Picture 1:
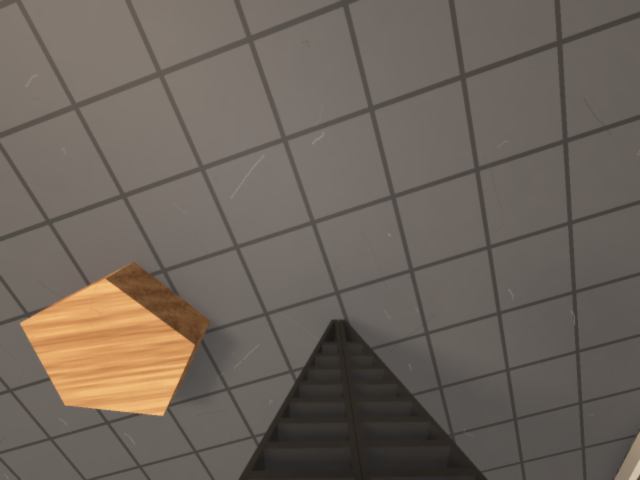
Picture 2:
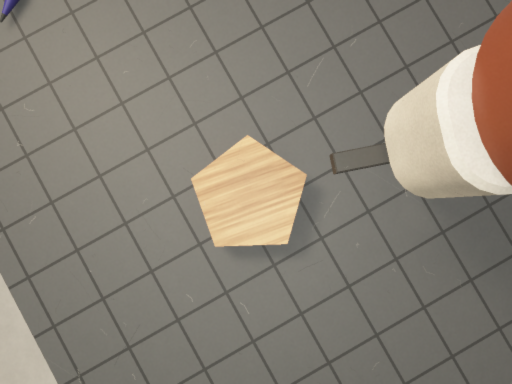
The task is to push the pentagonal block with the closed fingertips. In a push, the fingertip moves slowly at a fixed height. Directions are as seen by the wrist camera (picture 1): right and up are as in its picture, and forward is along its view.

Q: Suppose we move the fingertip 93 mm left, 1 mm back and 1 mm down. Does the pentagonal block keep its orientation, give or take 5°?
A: No.

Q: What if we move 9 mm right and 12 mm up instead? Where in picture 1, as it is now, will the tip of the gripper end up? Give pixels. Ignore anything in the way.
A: (358, 303)

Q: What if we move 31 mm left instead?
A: (270, 329)

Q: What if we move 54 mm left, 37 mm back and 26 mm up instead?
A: (179, 288)

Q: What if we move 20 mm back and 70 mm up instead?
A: (341, 166)
